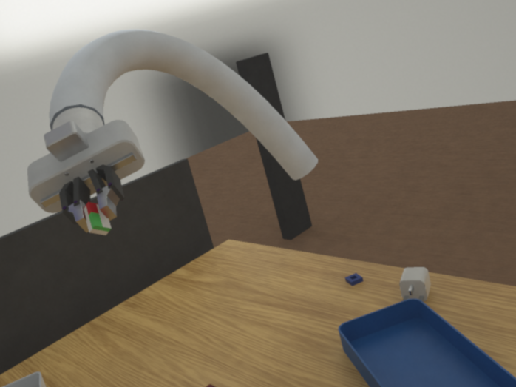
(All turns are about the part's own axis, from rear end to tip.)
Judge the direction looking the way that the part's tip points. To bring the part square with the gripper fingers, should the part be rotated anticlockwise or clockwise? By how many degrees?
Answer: anticlockwise, 31 deg

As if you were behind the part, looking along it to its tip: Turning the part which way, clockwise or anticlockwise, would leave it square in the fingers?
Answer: anticlockwise
